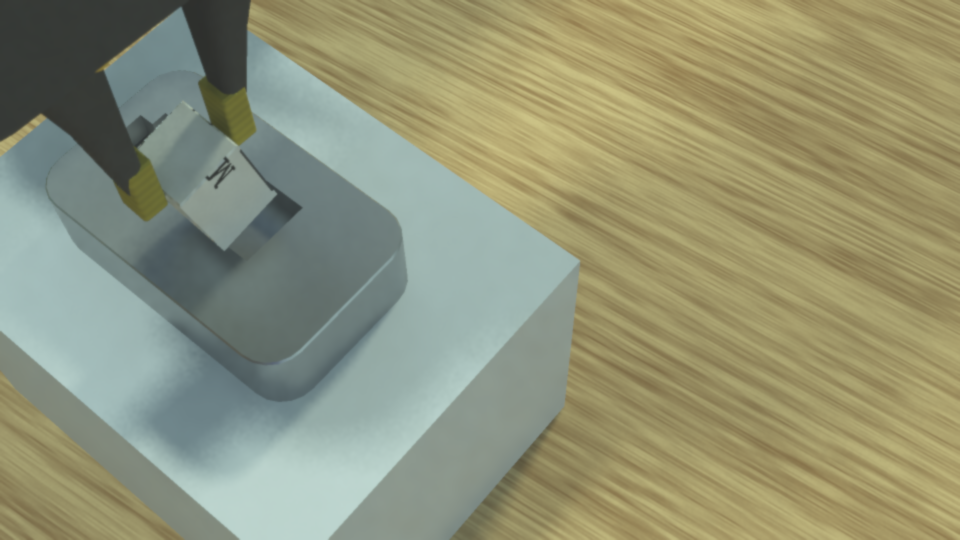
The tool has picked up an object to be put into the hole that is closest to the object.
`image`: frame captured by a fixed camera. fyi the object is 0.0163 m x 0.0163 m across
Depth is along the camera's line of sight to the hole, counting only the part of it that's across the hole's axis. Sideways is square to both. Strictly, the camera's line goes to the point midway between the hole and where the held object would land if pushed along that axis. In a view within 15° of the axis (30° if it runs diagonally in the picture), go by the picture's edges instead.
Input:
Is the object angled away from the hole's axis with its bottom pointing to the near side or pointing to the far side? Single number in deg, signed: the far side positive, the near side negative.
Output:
6.4
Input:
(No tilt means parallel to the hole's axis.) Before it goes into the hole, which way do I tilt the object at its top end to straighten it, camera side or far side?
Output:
Far side
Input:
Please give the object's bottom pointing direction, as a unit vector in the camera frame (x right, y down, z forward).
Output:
[0.16, 0.32, 0.93]
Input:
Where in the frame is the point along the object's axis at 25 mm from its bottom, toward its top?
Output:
(181, 153)
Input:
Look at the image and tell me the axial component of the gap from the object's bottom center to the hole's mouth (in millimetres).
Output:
6.8 mm
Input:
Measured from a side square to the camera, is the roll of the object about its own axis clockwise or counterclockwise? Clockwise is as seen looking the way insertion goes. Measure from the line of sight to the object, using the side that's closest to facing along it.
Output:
Counterclockwise
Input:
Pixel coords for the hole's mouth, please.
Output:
(246, 212)
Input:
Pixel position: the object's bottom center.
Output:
(225, 200)
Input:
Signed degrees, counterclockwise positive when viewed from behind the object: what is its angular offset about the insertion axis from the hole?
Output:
-2.8
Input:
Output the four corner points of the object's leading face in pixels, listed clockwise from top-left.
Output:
(225, 151), (277, 194), (224, 251), (173, 207)
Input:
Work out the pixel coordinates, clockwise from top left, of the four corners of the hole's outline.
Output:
(189, 217), (246, 165), (303, 207), (246, 261)
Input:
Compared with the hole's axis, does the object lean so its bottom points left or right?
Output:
Right
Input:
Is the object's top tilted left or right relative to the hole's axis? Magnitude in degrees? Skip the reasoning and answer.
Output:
Left, 11.4°
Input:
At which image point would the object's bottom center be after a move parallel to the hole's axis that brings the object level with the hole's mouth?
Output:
(231, 217)
